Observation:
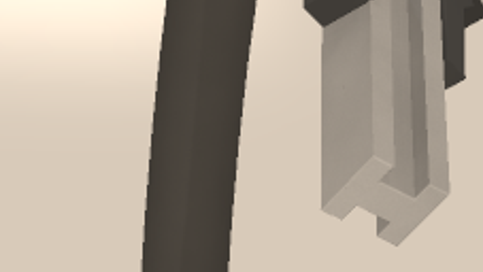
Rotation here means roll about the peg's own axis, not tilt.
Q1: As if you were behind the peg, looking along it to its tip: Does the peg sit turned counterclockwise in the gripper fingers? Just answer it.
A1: no
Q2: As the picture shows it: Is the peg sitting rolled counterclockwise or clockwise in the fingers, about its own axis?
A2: counterclockwise
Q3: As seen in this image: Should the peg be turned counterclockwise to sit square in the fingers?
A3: no
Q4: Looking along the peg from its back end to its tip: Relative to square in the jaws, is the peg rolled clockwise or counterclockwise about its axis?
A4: clockwise
